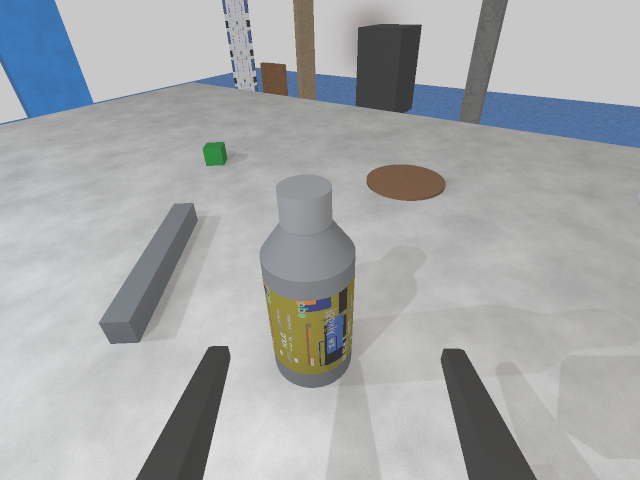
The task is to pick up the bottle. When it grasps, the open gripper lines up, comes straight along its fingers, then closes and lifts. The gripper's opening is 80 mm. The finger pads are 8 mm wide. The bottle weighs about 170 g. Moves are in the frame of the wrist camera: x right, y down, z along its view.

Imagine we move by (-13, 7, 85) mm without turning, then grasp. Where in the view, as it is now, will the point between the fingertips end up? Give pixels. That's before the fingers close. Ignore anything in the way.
(307, 319)

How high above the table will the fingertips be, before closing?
45 mm

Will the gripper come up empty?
No.
